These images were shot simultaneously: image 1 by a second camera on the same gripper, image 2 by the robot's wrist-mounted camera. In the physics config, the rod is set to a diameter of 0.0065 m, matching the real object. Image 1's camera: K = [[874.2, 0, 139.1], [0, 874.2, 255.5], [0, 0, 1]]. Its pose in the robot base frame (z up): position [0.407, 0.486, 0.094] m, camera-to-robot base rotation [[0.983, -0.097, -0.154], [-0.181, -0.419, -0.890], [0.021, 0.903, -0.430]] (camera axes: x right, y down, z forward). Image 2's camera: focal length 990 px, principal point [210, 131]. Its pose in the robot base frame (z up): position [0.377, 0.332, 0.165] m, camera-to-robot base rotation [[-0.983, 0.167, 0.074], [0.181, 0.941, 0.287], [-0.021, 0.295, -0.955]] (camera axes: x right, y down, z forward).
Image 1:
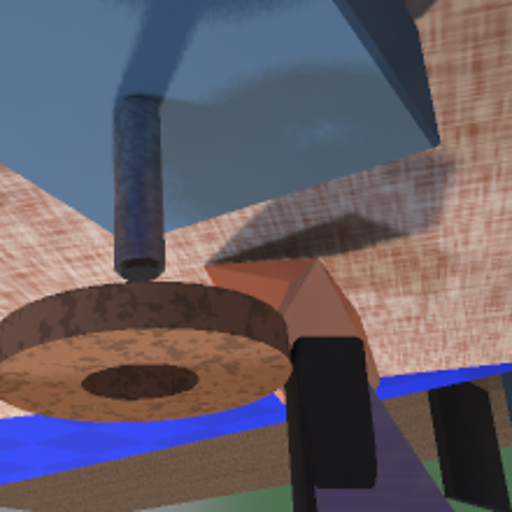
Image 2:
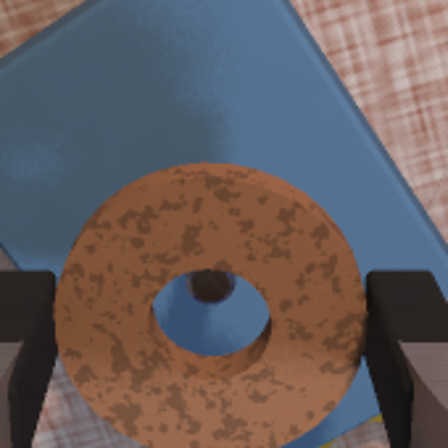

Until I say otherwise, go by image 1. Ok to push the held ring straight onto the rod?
Yes. It's lined up and straight, so push it straight on.
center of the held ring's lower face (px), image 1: [138, 340]
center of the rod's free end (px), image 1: [140, 274]
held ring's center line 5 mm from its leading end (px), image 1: [140, 379]
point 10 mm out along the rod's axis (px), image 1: [141, 350]
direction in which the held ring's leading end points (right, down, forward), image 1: [-0.04, -0.90, 0.43]
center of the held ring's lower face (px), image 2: [211, 303]
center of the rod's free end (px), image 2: [210, 284]
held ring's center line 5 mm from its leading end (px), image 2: [209, 323]
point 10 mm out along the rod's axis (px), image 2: [208, 322]
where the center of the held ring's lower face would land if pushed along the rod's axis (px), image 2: [213, 274]
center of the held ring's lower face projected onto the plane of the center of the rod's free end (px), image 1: [137, 279]
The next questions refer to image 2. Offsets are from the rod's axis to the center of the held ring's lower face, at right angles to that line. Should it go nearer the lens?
No
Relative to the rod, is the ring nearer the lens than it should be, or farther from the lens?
Nearer
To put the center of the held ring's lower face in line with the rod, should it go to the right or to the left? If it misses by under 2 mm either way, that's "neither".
neither
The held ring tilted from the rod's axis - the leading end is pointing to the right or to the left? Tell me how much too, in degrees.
1° right
